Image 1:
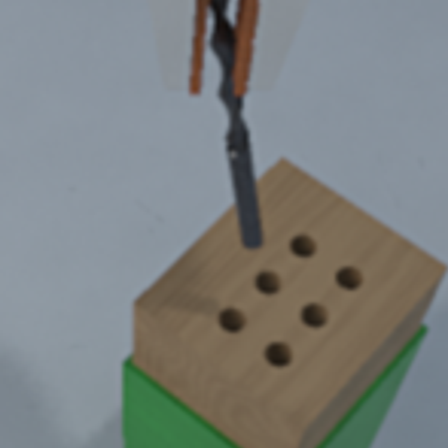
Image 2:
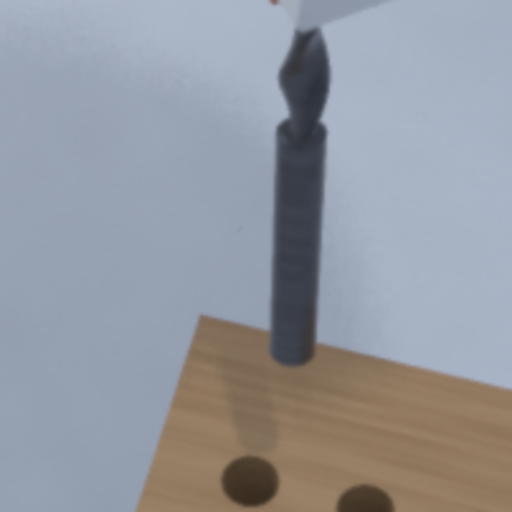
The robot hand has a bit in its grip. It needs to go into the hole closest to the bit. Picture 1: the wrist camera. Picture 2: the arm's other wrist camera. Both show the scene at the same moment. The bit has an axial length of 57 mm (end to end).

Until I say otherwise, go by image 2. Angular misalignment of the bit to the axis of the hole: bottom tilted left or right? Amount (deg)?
right, 3°
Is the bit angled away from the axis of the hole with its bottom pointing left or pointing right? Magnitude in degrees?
right, 3°
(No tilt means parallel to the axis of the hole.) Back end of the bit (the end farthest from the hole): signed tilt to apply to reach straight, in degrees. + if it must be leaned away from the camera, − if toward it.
-11°
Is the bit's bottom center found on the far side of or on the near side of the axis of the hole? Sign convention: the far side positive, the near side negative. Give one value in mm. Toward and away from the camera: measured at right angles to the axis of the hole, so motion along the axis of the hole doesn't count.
-0.4
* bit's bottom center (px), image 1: (252, 242)
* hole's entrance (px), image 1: (232, 320)
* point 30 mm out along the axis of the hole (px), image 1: (246, 234)
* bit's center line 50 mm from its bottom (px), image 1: (220, 29)
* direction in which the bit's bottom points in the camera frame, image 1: [0.19, 0.52, 0.84]
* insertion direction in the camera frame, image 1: [0.01, 0.48, 0.88]
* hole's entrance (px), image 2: (250, 481)
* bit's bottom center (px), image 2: (292, 352)
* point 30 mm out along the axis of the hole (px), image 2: (266, 312)
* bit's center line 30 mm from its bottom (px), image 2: (303, 85)
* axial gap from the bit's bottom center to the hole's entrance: 24.6 mm
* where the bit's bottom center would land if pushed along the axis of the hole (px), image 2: (276, 487)
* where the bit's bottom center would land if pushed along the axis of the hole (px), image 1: (240, 311)
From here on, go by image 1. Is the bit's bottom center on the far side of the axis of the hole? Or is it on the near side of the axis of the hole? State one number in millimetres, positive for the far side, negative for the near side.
2.2
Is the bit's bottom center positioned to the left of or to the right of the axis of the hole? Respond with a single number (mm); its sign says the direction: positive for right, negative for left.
1.3
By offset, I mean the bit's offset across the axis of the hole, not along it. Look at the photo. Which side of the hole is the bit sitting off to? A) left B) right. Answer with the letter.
B
